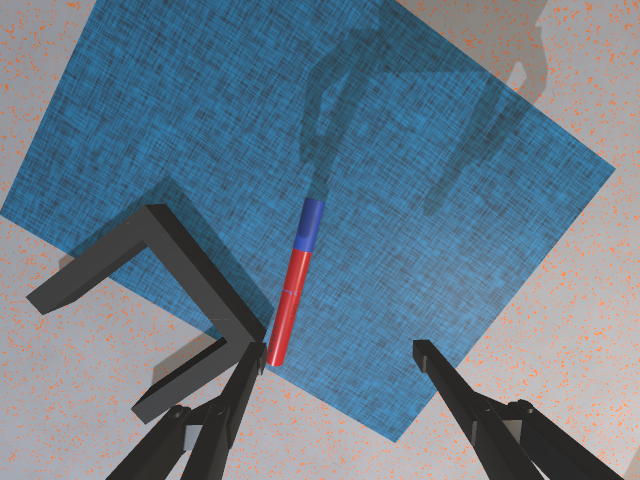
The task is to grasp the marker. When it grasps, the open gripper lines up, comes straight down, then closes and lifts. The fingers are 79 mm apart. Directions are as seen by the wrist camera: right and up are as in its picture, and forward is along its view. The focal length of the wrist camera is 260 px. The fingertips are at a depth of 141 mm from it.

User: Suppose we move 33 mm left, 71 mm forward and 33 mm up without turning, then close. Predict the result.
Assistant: It's held firmly, and lifts cleanly.

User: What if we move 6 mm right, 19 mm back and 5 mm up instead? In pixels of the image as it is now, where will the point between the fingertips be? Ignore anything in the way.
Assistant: [355, 355]

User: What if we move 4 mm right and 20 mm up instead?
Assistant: [346, 312]

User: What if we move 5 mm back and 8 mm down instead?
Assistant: [340, 368]

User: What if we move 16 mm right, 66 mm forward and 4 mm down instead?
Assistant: [353, 319]

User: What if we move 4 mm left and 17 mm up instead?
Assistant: [333, 317]

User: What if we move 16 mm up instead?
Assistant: [339, 319]
